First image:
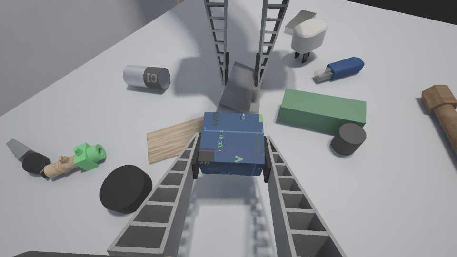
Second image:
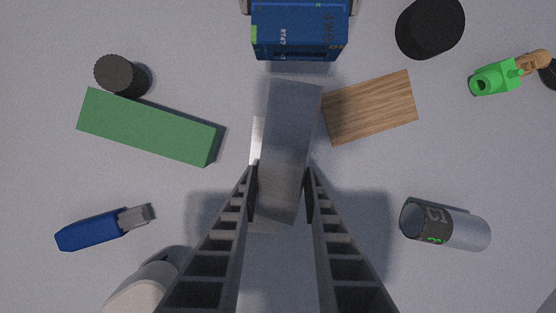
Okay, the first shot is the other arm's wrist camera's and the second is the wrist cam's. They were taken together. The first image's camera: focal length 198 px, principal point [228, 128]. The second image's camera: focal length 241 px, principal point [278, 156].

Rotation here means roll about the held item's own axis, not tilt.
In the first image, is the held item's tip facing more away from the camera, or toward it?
toward
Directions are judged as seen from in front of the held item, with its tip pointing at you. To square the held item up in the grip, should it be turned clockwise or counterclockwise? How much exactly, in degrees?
counterclockwise, 18°
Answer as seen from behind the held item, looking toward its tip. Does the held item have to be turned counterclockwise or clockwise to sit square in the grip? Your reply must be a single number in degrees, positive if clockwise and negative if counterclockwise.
18
